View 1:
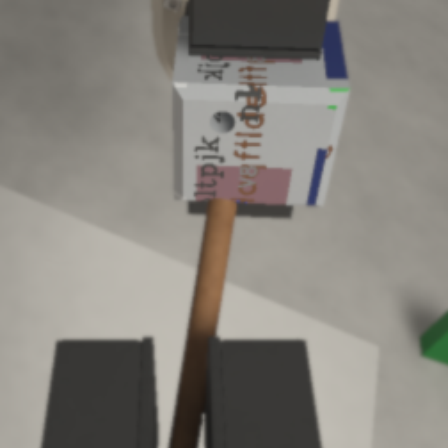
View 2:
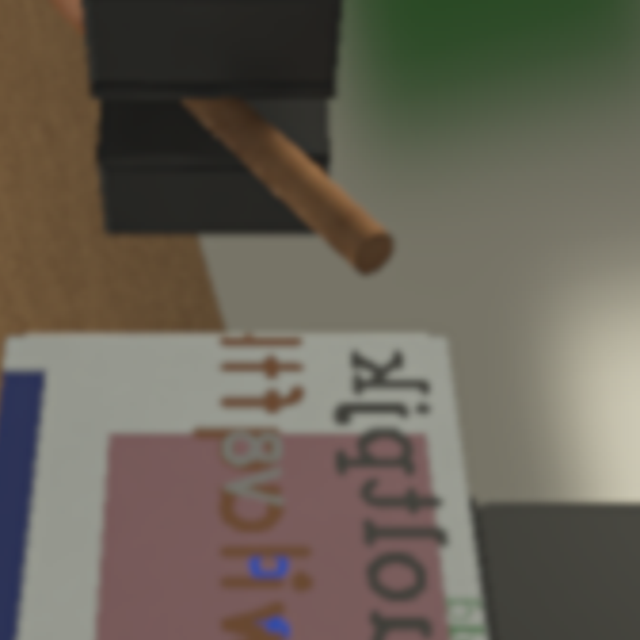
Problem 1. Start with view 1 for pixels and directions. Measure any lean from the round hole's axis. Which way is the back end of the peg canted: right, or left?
It's canted left.
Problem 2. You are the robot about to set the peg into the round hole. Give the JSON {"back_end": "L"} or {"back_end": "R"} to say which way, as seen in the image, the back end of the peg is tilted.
{"back_end": "L"}
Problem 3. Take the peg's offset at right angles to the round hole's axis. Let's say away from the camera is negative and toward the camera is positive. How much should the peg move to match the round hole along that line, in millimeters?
-5 mm
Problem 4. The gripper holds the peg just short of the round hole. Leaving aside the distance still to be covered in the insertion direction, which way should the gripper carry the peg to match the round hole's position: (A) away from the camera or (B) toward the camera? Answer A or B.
A
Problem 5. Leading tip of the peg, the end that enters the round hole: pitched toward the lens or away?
Toward the lens
